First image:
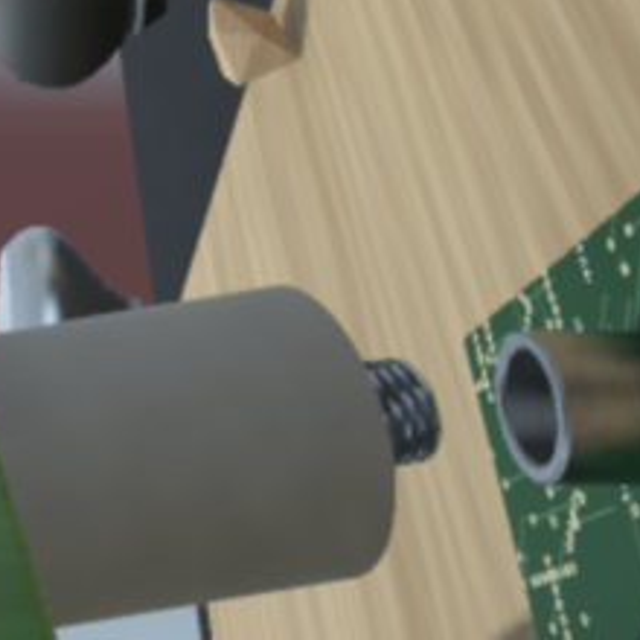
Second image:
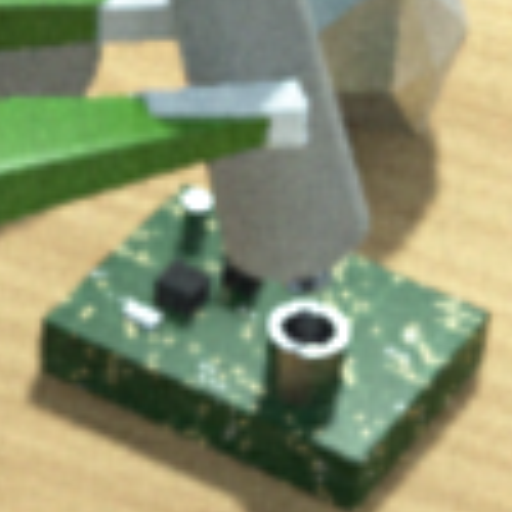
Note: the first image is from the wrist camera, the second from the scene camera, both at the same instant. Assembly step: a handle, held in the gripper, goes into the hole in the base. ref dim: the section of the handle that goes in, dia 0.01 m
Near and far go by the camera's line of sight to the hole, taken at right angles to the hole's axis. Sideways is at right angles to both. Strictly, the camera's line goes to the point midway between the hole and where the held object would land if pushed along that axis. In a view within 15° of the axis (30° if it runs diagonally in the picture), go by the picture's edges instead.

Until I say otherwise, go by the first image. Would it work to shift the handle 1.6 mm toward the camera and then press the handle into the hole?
No. That move goes the wrong way. Swing the handle's back end 8.4 deg up in the image and 14.5 deg away from the camera, pivoting on its tip. Move the handle 1.6 mm away from the camera. Then push it straight in.
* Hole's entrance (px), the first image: [527, 405]
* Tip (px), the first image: [409, 408]
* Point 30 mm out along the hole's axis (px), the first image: [224, 401]
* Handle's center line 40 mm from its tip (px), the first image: [28, 473]
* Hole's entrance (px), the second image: [308, 328]
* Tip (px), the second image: [307, 277]
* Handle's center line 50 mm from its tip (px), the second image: [253, 65]
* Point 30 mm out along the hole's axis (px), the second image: [324, 196]
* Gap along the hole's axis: 12.3 mm
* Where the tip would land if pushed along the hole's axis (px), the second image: [301, 330]
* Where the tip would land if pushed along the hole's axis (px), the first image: [535, 410]
